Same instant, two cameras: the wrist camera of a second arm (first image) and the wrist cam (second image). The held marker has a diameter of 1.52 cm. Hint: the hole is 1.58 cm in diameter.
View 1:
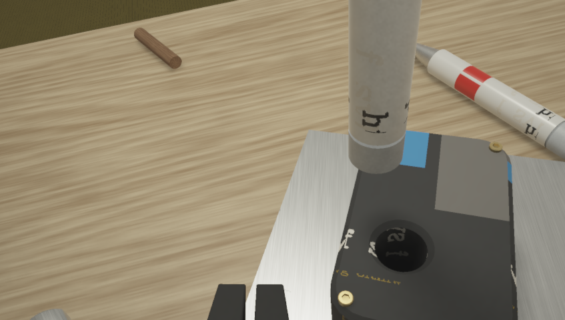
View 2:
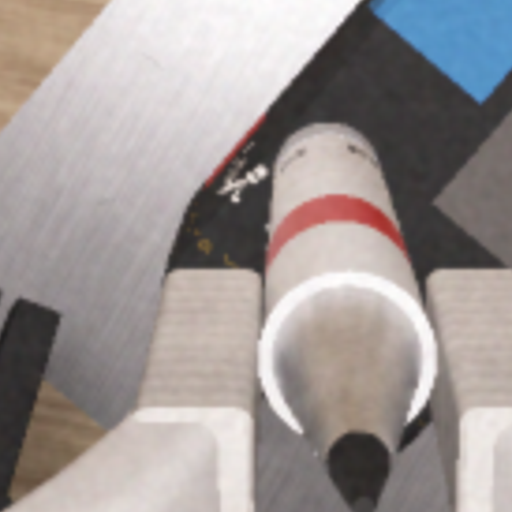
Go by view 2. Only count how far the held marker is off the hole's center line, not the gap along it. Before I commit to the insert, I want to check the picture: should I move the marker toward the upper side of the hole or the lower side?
Move it toward the lower side in the picture.

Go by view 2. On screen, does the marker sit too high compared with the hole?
Yes

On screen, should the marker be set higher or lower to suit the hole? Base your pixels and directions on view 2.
lower
